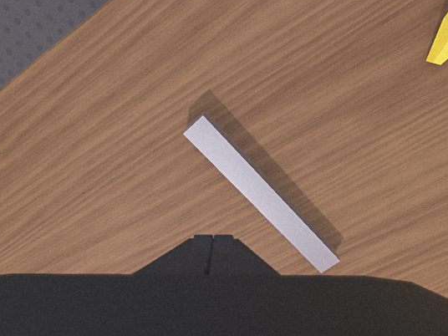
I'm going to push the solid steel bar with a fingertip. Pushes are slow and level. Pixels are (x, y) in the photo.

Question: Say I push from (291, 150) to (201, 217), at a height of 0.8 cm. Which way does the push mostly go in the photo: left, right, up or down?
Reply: left

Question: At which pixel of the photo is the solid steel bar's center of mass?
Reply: (267, 198)

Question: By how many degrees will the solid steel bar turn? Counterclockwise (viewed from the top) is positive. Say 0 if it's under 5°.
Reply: 44
